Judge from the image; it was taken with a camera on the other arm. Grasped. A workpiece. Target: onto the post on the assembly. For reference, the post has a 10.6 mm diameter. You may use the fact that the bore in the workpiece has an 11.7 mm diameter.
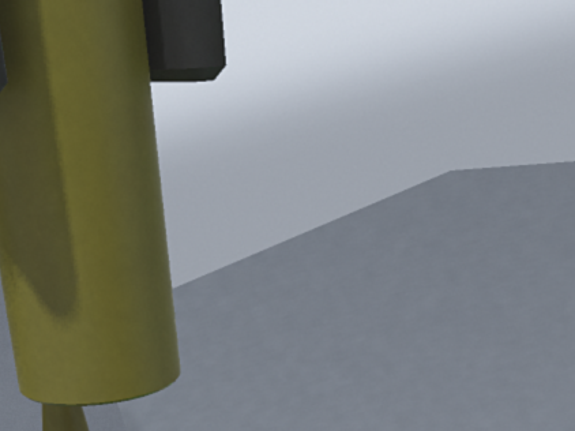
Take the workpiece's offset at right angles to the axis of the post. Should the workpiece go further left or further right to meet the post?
left

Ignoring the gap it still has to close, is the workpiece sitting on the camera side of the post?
Yes
